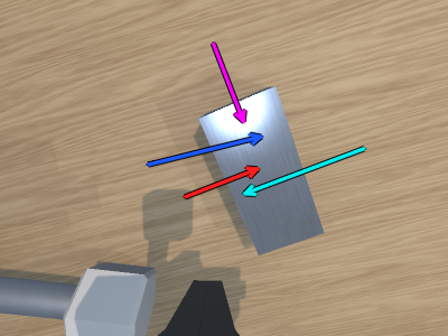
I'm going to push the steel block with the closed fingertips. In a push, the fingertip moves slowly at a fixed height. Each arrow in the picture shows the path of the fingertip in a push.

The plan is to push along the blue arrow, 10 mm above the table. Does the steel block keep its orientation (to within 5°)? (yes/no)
no

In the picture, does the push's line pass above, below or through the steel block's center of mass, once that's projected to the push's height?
Above it

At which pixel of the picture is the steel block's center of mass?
(262, 172)

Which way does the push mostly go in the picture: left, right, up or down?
right

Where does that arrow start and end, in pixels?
From (148, 164) to (260, 136)
